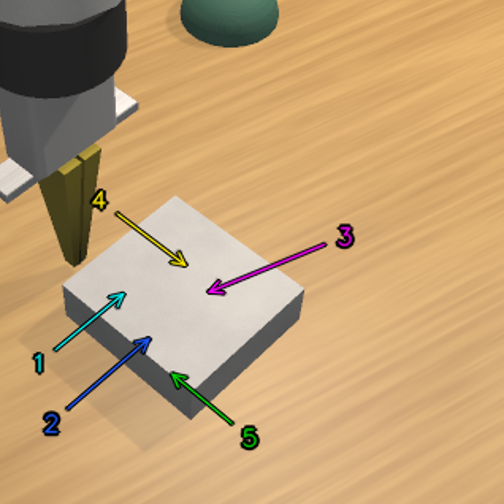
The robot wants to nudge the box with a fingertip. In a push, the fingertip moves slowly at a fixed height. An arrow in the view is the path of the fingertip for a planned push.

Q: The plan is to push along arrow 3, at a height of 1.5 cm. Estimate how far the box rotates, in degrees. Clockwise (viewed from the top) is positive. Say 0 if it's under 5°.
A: 0
